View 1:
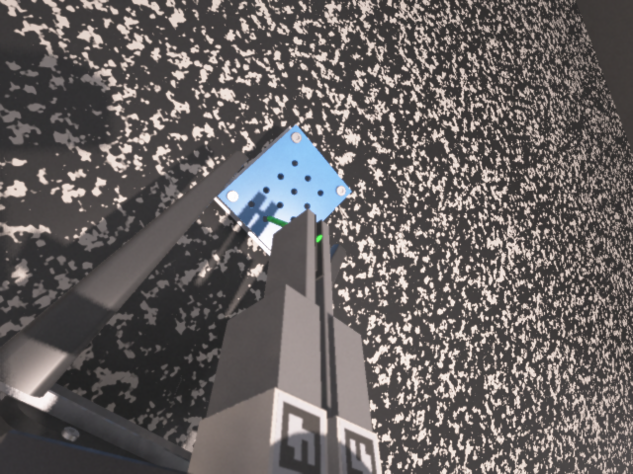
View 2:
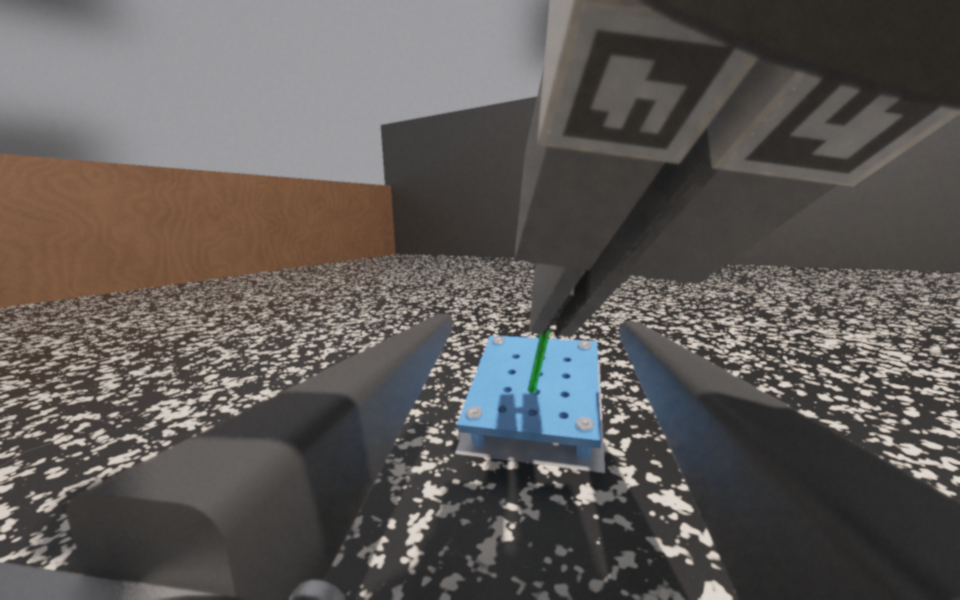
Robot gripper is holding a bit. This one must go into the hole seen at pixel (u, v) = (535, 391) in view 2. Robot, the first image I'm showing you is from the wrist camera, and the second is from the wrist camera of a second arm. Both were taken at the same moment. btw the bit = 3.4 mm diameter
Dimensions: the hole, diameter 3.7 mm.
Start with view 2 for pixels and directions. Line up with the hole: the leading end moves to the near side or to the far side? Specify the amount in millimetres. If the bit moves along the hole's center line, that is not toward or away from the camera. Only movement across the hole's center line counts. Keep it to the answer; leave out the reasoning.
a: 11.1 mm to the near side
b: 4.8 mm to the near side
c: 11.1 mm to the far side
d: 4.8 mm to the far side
c
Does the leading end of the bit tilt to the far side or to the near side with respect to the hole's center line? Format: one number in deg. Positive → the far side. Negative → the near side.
0
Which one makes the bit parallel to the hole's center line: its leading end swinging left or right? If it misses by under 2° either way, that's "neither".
right
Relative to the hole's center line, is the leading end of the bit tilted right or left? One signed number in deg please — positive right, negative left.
-12
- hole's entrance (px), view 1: x=280, y=205
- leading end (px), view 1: x=269, y=218
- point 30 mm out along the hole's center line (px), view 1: x=294, y=203
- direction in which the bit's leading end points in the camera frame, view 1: [-0.47, -0.19, 0.86]
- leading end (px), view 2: x=531, y=391
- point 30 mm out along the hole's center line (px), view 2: x=533, y=328
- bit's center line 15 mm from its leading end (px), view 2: x=539, y=358
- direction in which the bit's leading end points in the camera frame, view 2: [-0.12, 0.87, 0.48]
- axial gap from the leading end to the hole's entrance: 9.9 mm
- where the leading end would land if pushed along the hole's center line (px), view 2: x=532, y=411
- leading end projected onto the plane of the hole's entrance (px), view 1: x=266, y=218
